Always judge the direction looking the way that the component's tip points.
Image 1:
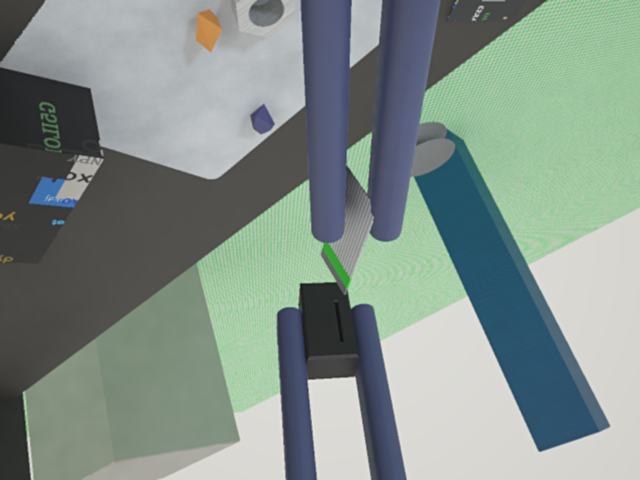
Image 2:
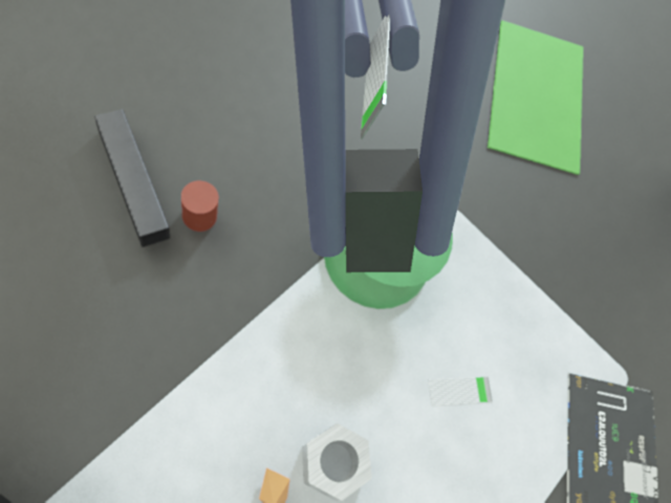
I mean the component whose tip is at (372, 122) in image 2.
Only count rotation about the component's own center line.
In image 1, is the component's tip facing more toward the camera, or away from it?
Away

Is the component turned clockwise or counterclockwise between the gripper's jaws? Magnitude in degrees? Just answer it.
27 deg counterclockwise

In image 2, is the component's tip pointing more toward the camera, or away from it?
Toward
